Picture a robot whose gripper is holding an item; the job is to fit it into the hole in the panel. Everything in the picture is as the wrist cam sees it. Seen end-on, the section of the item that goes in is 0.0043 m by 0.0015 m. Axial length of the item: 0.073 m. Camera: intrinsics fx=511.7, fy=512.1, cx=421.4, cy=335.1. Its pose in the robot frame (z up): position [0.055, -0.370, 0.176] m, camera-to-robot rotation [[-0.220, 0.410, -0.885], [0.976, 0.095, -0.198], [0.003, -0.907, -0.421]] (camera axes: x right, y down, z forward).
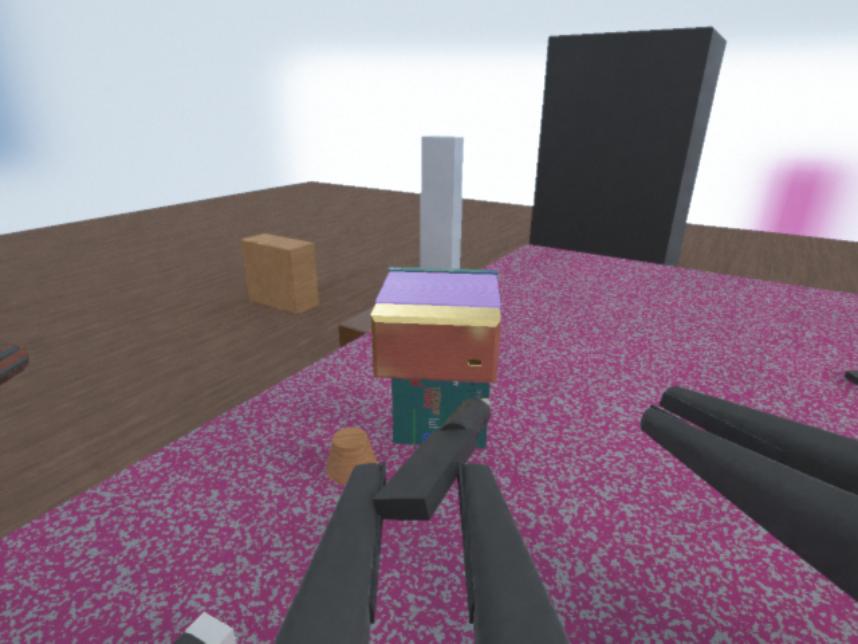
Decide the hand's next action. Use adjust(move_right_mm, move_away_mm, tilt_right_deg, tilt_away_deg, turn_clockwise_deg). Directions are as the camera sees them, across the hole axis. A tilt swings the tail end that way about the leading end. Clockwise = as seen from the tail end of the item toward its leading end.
adjust(-2.9, -0.5, 15, 13, 15)

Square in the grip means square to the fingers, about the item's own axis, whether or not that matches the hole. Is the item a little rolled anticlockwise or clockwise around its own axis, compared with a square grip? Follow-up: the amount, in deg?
Hard to tell from this view: probably between 3° clockwise and 29° anticlockwise. I'd look again from closer, or from another side.

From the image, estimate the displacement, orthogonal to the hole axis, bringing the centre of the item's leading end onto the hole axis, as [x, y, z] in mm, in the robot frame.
[0.4, -2.9, 0.3]

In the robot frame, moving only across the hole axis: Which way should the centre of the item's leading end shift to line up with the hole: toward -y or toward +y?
-y

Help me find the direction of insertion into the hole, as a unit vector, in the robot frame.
[-0.99, -0.13, 0.00]
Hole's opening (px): (475, 362)
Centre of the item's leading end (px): (484, 400)
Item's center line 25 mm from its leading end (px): (463, 426)
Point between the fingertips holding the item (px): (421, 470)
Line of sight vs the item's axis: 24°
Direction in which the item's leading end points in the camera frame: [0.35, -0.20, 0.91]
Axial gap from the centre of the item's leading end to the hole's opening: 26.5 mm
